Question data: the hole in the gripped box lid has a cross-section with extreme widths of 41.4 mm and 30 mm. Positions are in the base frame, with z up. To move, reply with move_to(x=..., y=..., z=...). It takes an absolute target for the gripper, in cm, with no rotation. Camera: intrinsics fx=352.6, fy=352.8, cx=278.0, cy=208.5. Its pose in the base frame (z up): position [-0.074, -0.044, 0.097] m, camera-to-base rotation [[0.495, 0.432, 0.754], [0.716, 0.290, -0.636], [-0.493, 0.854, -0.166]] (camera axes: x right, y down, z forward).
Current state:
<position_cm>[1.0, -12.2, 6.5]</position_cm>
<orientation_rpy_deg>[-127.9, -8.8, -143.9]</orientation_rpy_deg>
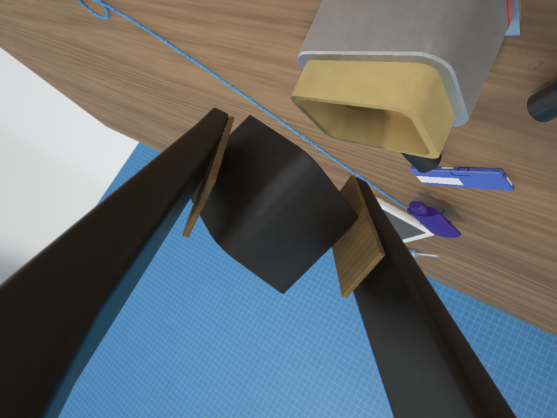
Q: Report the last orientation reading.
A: [-127.9, -8.8, -143.9]
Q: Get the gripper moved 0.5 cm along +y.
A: move_to(x=1.0, y=-11.7, z=6.5)
